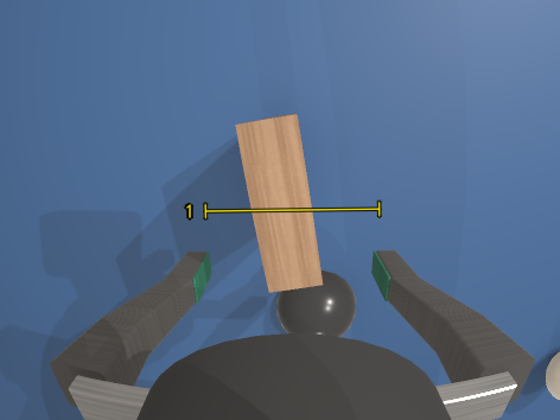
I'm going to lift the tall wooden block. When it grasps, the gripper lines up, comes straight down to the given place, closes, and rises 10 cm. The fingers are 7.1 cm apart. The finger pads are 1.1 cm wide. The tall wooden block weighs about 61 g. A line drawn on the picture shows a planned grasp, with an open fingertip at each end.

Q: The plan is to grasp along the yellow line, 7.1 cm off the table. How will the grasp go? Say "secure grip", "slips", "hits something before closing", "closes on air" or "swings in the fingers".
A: secure grip
